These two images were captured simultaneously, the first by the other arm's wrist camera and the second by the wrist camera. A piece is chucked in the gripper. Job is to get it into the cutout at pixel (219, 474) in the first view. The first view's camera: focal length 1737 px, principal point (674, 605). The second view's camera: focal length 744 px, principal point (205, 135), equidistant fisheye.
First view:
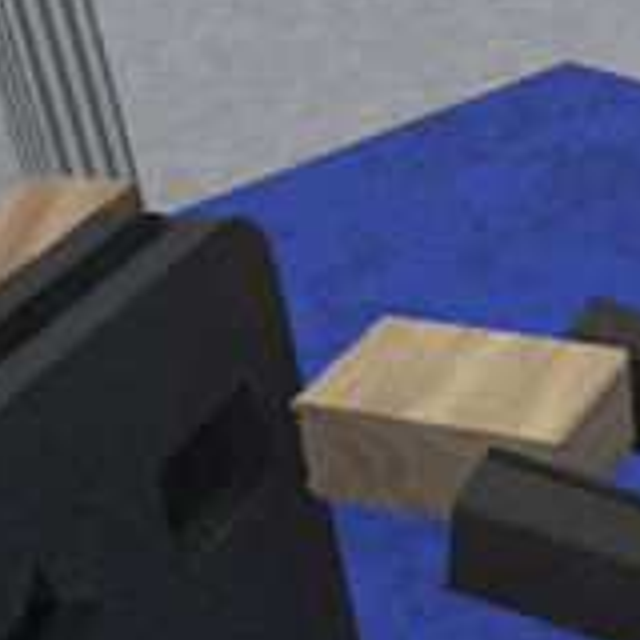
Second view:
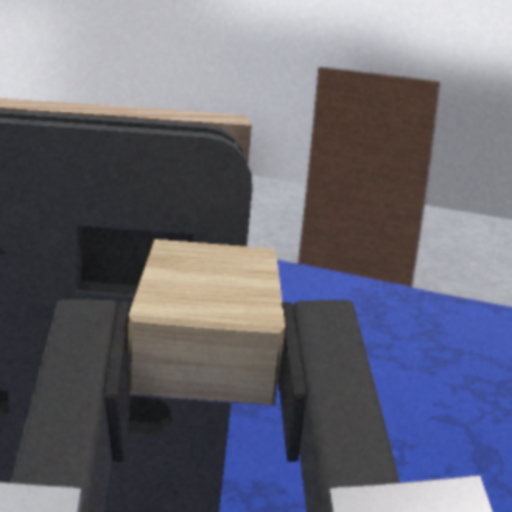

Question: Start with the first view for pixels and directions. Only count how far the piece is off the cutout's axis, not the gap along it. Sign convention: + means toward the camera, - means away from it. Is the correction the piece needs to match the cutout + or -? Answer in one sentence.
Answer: The correction is +.
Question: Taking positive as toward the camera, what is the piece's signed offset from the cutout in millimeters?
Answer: -15 mm
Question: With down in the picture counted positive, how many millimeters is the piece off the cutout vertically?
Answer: -13 mm
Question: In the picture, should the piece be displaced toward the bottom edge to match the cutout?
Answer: Yes
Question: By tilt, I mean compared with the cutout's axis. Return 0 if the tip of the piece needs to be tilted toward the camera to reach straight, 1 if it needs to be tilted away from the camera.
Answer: 0
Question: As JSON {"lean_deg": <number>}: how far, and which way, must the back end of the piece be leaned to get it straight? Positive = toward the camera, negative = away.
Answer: {"lean_deg": -2.3}
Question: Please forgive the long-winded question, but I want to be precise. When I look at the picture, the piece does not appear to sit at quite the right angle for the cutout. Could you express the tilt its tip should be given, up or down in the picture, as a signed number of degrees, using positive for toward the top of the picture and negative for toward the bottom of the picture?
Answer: -3.5°
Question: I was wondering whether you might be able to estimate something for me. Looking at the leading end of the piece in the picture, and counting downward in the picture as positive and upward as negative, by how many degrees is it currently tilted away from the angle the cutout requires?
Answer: -3.5°
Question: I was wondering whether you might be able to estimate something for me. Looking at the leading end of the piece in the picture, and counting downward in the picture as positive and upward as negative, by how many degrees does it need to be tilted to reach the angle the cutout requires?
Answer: +3.5°
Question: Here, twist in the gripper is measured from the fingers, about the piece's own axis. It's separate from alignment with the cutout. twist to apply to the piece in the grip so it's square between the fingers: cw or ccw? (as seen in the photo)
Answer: ccw
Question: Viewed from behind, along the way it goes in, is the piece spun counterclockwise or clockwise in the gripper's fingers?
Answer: clockwise
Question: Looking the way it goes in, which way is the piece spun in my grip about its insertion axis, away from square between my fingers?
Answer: Clockwise
